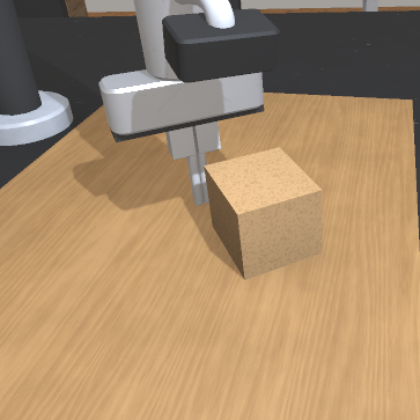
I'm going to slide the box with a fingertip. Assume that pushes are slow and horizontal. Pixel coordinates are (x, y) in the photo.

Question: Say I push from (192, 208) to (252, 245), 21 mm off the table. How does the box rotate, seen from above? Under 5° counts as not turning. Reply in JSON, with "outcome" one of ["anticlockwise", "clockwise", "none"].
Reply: {"outcome": "anticlockwise"}
